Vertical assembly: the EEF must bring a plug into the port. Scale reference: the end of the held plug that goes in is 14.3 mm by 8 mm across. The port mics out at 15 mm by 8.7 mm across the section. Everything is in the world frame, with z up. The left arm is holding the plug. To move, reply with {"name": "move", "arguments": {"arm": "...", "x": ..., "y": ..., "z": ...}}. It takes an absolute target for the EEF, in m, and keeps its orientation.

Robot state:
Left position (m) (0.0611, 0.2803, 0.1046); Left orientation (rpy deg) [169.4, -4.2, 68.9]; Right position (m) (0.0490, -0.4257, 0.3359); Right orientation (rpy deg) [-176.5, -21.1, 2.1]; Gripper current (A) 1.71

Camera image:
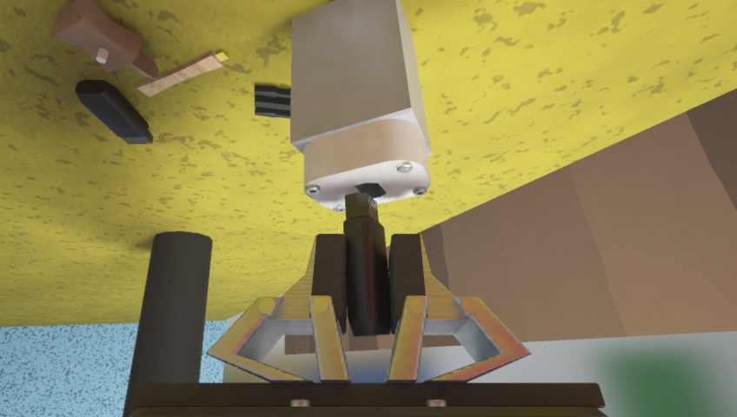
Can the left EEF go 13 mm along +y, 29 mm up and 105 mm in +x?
{"name": "move", "arguments": {"arm": "left", "x": 0.1661, "y": 0.2933, "z": 0.1336}}
